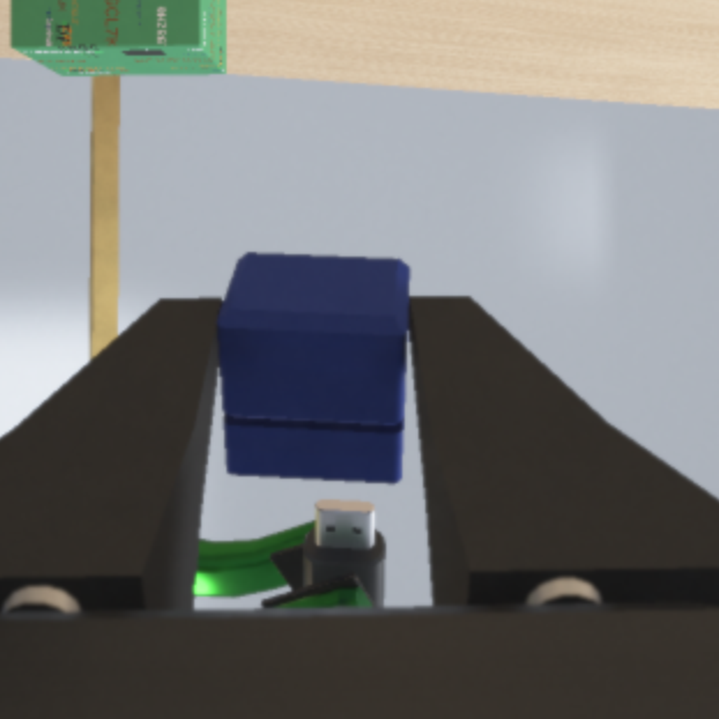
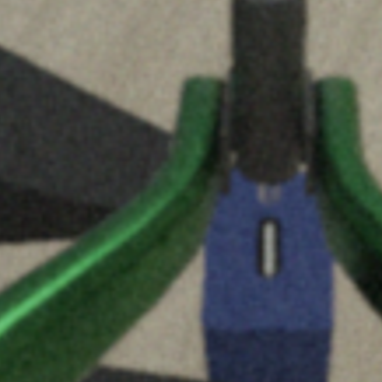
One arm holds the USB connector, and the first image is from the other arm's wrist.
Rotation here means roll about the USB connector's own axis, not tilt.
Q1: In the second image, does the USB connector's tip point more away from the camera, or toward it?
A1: Away
